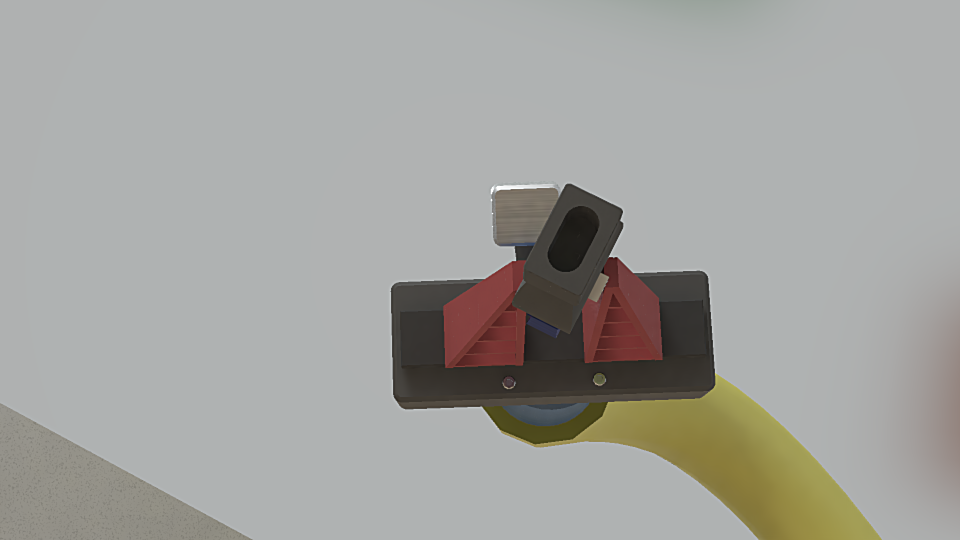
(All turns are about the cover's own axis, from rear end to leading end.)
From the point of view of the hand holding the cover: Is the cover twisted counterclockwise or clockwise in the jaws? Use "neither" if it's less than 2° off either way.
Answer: counterclockwise
